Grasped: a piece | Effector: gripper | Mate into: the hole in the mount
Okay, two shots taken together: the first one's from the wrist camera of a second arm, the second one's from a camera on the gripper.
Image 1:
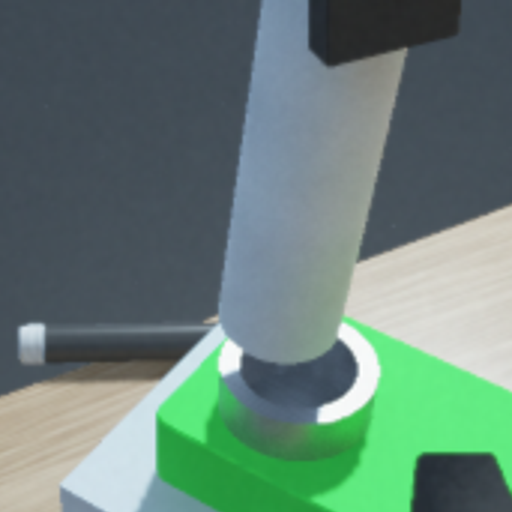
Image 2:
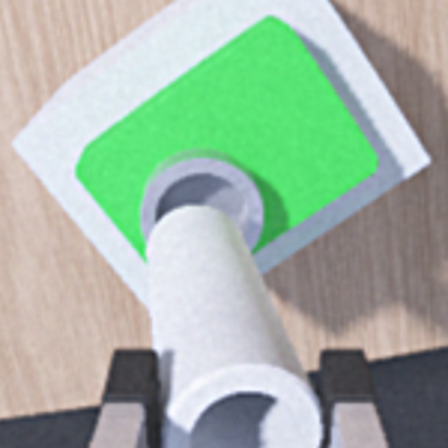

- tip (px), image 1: (279, 317)
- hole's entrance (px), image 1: (298, 365)
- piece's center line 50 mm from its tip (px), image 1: (310, 155)
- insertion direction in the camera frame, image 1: [0.01, 0.73, 0.68]
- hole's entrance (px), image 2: (201, 218)
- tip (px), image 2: (196, 252)
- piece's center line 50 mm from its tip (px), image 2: (213, 319)
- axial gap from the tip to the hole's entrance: 15.9 mm
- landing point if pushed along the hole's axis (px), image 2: (195, 234)
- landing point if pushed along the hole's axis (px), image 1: (275, 364)
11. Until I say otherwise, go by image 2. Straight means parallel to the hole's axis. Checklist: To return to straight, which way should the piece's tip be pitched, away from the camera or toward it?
The tip should be pitched 3° toward the camera.
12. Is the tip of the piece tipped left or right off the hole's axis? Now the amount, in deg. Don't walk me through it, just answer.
left, 4 degrees
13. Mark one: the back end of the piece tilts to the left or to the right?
right
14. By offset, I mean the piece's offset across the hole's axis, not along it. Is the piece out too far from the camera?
Yes
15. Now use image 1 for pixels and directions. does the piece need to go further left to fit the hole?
no
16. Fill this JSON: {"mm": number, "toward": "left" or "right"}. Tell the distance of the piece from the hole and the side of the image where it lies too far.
{"mm": 5.8, "toward": "left"}
